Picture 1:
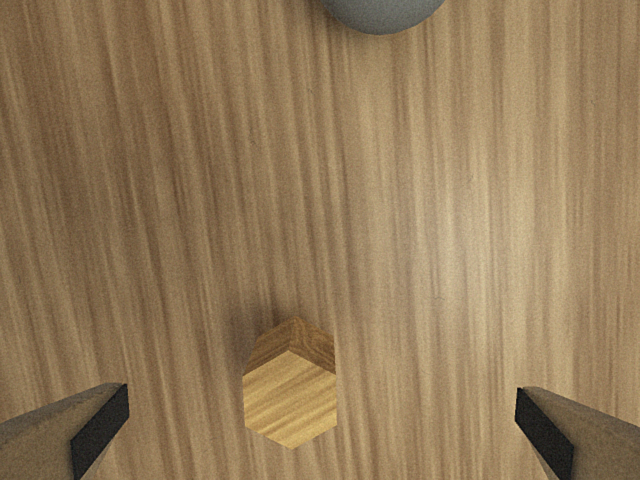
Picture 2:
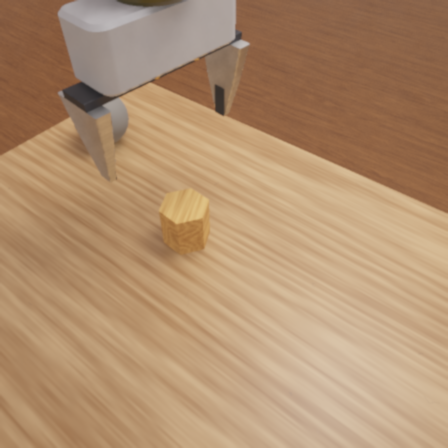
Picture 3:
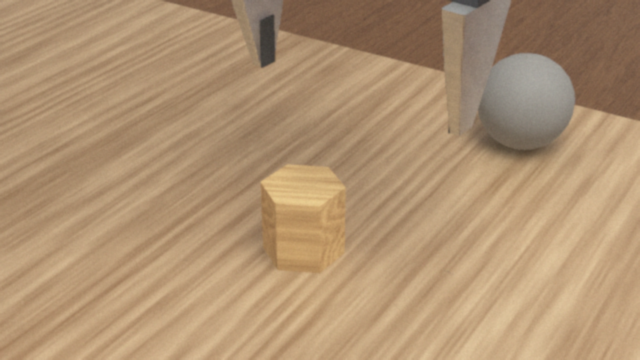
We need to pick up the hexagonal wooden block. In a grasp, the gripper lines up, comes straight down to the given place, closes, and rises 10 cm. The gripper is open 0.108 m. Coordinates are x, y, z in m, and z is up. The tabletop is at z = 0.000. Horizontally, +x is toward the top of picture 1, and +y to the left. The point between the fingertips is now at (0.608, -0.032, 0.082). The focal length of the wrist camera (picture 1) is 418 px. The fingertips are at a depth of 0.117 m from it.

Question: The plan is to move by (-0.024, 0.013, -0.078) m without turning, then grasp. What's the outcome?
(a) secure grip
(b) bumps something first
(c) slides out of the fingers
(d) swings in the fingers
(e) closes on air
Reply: a
